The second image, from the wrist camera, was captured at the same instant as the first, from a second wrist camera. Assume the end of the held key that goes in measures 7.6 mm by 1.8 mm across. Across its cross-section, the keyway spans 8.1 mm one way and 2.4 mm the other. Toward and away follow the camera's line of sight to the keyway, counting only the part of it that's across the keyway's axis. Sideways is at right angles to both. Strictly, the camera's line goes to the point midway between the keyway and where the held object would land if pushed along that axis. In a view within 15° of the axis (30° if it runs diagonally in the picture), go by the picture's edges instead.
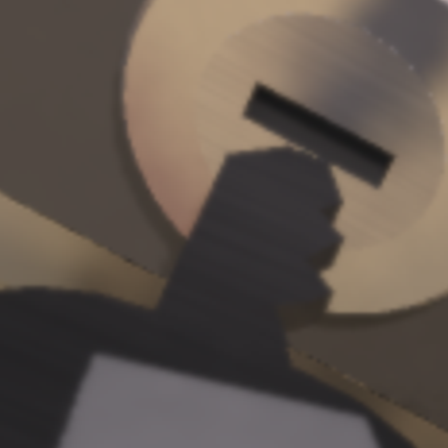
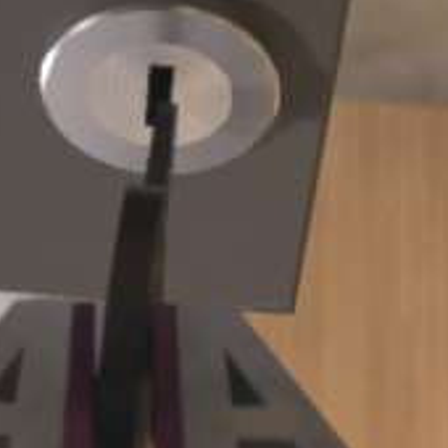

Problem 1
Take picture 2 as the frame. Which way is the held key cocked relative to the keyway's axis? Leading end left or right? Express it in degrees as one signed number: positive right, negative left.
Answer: 3

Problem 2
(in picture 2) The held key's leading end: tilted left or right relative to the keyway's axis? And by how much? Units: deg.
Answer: right, 3 degrees

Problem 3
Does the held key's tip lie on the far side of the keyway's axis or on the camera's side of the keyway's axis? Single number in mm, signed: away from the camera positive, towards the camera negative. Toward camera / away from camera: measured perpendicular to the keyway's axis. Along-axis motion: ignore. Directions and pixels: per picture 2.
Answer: -0.1

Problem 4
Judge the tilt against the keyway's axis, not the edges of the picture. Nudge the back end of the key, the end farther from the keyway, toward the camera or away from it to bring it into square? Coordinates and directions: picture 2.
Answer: Away from it

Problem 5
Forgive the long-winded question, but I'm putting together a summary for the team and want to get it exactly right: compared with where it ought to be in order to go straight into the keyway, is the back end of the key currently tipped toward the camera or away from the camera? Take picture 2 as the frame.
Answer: Toward

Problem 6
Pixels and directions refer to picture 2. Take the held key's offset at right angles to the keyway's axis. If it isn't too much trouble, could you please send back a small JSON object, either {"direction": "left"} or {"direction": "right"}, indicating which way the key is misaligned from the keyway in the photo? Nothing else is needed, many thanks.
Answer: {"direction": "right"}
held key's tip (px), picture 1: (302, 168)
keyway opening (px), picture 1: (318, 135)
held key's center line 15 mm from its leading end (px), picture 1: (239, 325)
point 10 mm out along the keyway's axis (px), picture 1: (254, 231)
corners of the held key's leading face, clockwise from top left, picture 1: (288, 145), (329, 162), (317, 191), (276, 174)
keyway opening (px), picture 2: (159, 96)
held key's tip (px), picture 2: (167, 111)
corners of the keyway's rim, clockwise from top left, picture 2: (148, 63), (175, 65), (169, 127), (144, 125)
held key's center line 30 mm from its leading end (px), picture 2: (132, 364)
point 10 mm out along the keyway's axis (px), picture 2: (154, 177)
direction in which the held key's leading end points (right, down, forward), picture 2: [0.13, -0.52, 0.84]
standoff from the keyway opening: 2.1 mm
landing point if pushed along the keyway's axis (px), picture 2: (168, 95)
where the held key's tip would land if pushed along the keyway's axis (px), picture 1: (315, 149)

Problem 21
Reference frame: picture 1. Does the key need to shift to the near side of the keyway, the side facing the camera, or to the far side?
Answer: near

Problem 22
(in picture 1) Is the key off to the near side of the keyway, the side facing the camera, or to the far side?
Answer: far
